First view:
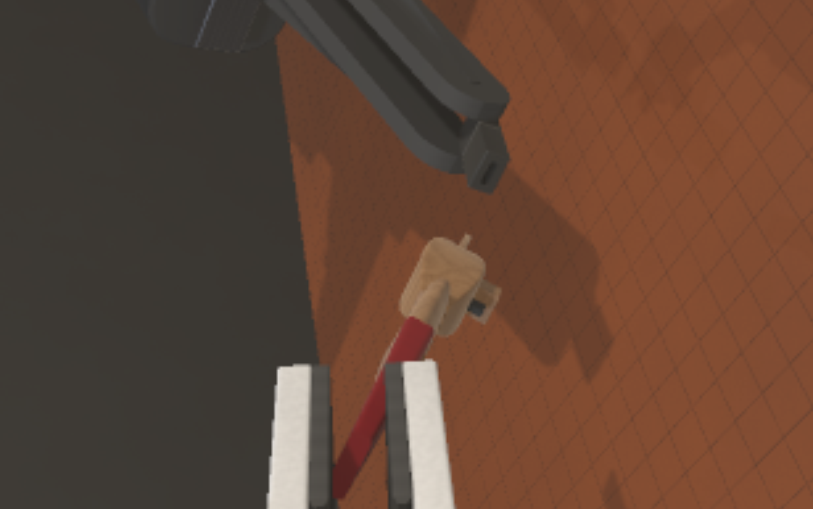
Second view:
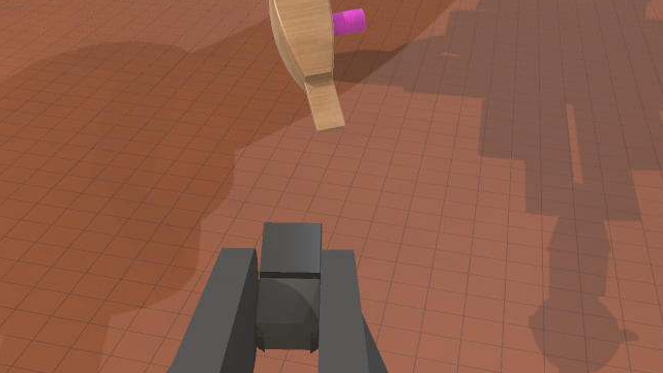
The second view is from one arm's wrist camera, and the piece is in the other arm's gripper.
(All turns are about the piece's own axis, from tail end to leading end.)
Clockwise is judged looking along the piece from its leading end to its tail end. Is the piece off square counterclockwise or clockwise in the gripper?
counterclockwise
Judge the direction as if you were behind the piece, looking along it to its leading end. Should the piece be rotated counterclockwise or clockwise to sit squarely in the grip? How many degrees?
28° counterclockwise
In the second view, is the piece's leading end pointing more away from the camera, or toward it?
toward
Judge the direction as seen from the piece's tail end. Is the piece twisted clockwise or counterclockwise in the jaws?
clockwise
